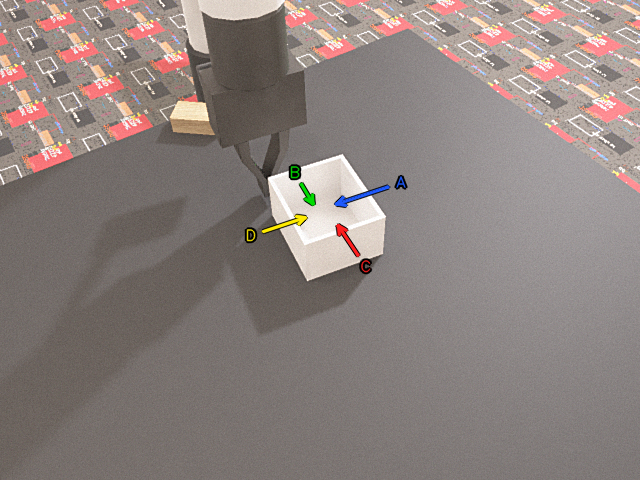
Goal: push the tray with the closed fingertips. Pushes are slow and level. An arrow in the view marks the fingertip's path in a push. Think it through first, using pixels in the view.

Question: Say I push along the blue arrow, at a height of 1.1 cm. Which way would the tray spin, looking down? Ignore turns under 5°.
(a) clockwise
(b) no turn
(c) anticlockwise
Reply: Center of mass: (325, 219)
Path: (387, 187) to (336, 204)
Looking along the push, its line passes 2.6 cm right of the center of mass.
Pushing on the right turns it counterclockwise.
Answer: c
